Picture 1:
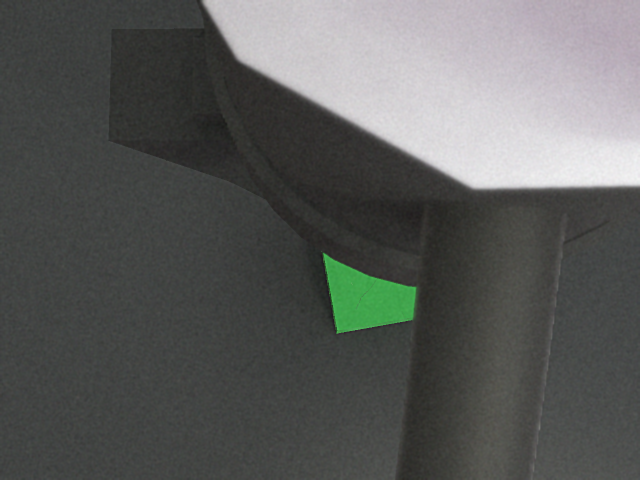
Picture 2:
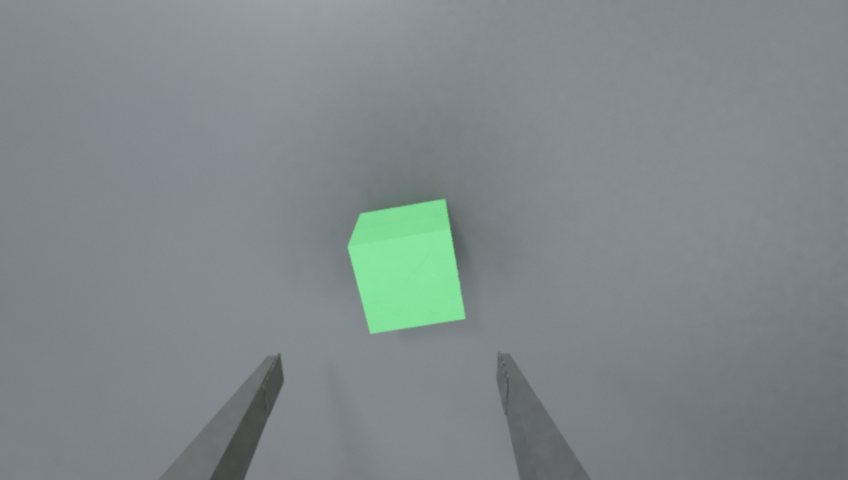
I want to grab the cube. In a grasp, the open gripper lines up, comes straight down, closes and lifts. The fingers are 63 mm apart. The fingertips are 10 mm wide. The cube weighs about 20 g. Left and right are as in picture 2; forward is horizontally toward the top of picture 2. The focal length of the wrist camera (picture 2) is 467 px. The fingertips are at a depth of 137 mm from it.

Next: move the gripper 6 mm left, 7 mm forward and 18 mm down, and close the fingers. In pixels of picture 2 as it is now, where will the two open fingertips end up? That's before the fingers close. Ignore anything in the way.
(278, 314) and (472, 313)

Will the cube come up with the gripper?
No.

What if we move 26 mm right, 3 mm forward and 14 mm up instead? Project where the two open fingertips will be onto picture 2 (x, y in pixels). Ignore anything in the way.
(365, 392) and (604, 390)
